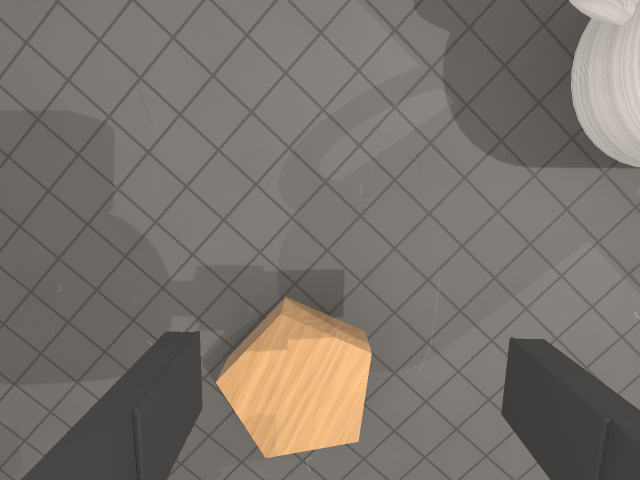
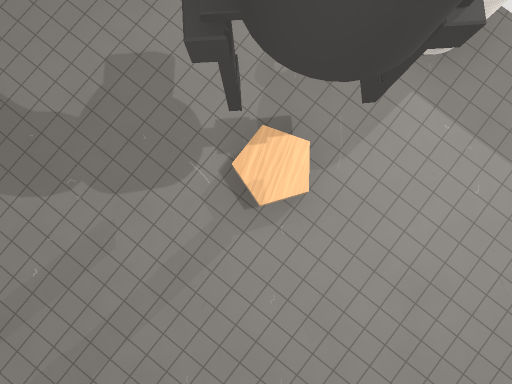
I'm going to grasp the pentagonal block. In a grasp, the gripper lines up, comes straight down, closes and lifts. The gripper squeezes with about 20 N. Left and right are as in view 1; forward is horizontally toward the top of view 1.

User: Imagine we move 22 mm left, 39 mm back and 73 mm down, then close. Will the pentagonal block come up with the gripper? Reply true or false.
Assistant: true

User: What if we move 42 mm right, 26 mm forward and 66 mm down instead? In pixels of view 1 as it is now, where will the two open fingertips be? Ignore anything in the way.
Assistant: (343, 235) and (535, 239)

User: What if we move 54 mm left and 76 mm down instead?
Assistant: (135, 287) and (311, 291)

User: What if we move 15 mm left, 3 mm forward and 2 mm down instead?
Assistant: (146, 358) and (446, 364)

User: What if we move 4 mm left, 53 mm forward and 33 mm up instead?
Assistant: (97, 169) and (599, 180)
